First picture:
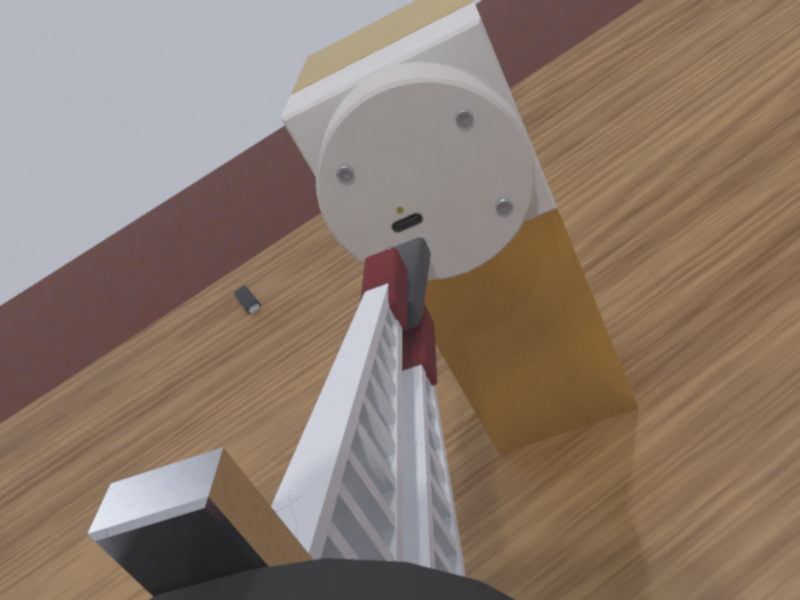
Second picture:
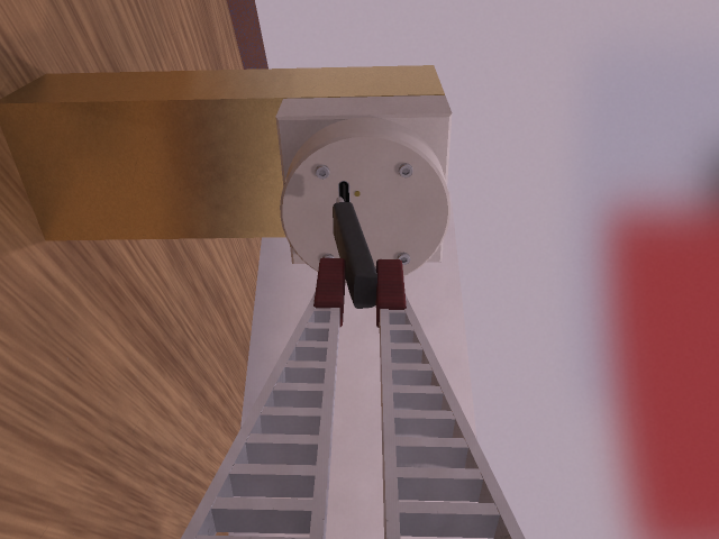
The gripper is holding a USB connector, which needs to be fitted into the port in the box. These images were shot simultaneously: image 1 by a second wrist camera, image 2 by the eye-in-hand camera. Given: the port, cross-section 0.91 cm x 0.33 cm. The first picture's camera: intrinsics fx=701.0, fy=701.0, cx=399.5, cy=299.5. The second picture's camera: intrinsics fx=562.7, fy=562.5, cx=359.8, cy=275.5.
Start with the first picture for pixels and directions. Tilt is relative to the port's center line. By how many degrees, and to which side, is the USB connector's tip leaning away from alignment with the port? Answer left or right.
4.5 degrees, right
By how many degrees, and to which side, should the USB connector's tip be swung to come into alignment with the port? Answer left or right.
4.5 degrees, left
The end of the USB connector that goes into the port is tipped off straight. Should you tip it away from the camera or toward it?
toward
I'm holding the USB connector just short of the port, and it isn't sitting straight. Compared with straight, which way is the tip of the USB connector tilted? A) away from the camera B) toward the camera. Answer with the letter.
A
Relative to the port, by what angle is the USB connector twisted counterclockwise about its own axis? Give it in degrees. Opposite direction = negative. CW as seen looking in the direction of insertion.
-2.4
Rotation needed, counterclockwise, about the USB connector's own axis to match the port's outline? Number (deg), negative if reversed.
2.4
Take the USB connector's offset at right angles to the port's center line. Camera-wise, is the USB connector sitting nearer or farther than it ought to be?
farther
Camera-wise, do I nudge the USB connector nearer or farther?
nearer
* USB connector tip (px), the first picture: (409, 244)
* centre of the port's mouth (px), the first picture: (407, 222)
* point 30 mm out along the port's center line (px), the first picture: (407, 279)
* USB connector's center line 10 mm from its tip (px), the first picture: (406, 257)
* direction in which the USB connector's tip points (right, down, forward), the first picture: [0.09, -0.40, 0.91]
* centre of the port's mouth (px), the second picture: (344, 193)
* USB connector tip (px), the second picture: (339, 208)
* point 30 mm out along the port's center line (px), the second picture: (340, 238)
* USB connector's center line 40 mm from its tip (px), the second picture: (360, 276)
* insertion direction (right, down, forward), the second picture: [0.01, -0.56, 0.83]
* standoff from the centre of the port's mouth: 10.7 mm
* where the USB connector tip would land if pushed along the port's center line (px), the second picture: (340, 193)
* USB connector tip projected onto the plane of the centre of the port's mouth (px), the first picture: (408, 226)
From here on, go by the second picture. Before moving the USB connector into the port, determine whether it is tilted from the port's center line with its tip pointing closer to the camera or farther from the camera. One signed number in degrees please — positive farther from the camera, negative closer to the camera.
1.3
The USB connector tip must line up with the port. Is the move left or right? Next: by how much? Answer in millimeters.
right, 1.2 mm
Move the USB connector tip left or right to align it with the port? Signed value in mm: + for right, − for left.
1.2
